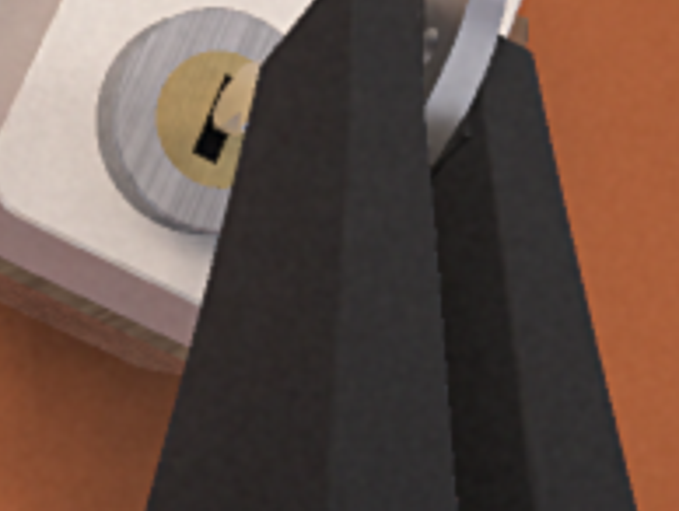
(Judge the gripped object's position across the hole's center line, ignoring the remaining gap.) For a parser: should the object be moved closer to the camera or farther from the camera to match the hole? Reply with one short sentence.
It should be moved closer to the camera.
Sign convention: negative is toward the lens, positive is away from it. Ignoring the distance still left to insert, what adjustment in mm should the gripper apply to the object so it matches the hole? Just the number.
-0.7
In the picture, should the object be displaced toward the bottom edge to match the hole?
Yes
